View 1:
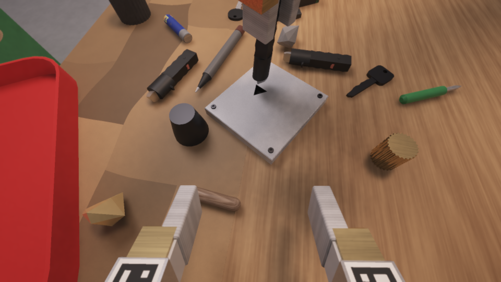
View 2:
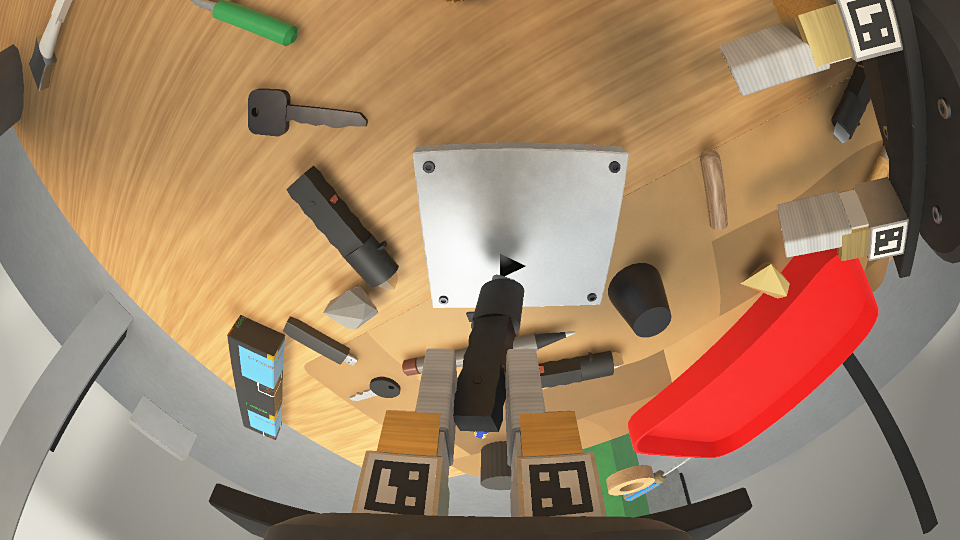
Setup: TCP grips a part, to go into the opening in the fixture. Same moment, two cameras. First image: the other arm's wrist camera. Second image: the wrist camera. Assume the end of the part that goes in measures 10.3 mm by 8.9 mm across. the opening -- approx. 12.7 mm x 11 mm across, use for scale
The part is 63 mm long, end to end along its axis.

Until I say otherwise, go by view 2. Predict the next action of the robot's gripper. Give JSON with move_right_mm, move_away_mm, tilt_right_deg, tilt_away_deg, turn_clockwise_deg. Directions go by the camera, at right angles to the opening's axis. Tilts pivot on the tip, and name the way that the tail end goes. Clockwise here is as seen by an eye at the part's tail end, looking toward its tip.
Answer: {"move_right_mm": 2.3, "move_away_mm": -1.1, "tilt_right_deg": 9, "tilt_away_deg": -1, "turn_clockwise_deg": 14}
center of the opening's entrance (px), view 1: (259, 90)
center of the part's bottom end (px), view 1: (259, 81)
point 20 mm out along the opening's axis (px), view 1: (259, 73)
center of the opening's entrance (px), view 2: (508, 266)
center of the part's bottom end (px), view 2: (504, 280)
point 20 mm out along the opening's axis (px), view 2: (511, 297)
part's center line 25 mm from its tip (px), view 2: (495, 326)
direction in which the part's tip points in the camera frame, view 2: [0.19, -0.60, 0.78]
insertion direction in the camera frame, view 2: [0.03, -0.59, 0.81]
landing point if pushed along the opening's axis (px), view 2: (503, 269)
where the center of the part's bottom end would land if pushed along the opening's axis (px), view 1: (259, 88)
